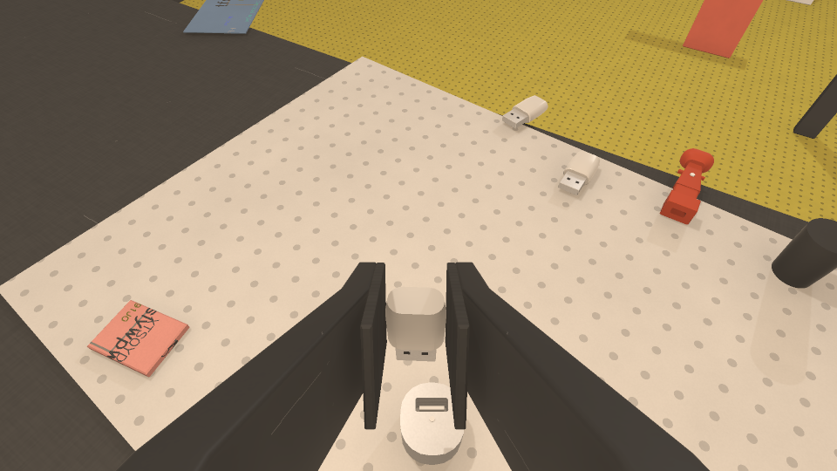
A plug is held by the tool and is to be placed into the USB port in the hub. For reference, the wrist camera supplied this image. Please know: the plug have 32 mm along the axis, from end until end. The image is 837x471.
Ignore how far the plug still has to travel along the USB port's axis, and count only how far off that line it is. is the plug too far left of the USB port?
yes
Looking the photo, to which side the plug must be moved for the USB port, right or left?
Right
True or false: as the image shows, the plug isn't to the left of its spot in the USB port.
False
